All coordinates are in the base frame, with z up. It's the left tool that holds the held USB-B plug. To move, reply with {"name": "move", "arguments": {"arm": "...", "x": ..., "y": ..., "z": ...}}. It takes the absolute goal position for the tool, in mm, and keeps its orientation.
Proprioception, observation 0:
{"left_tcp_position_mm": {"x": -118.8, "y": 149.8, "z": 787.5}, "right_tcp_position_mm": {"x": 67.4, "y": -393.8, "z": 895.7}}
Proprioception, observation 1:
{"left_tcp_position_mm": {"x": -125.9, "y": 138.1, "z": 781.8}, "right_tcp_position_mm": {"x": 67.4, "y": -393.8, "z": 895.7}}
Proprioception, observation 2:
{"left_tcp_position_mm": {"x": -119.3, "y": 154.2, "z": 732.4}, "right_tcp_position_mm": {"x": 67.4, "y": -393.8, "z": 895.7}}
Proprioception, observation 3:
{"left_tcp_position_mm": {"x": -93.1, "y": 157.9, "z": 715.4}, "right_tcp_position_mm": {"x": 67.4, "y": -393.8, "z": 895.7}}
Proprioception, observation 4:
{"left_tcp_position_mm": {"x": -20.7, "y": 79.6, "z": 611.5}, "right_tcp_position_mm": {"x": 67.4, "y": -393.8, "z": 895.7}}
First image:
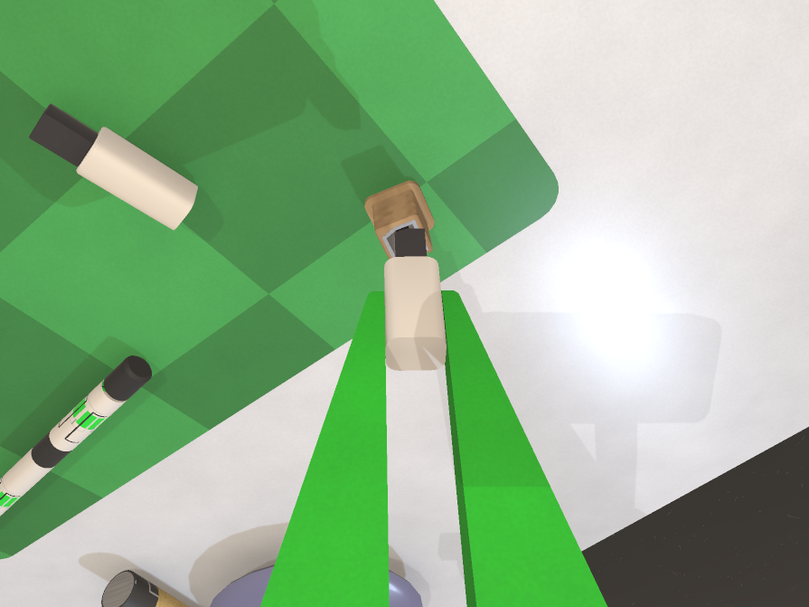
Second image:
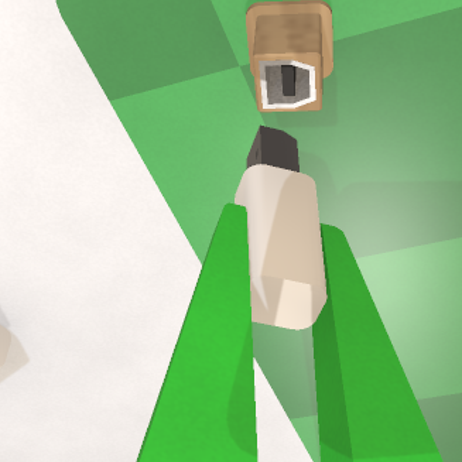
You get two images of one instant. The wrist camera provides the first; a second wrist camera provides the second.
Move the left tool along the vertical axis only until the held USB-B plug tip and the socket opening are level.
{"name": "move", "arguments": {"arm": "left", "x": -20.7, "y": 79.6, "z": 601.8}}

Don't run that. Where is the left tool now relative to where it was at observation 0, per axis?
{"x": 98.1, "y": -70.2, "z": -176.0}

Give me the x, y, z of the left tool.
{"x": -20.7, "y": 79.6, "z": 611.5}
